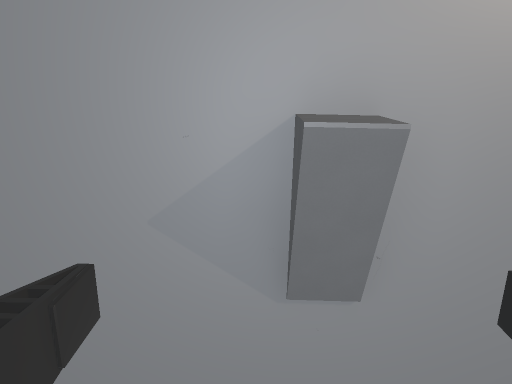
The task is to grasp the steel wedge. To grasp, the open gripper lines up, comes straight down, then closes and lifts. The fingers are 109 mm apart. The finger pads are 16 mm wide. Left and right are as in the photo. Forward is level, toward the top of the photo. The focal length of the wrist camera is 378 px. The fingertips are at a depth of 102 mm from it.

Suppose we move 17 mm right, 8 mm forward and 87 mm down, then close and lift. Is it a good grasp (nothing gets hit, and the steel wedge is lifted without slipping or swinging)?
Yes.

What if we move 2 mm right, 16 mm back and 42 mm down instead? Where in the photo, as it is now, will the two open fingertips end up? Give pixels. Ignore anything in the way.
(153, 270) and (435, 275)

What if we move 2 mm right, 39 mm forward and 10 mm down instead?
(104, 142) and (511, 146)
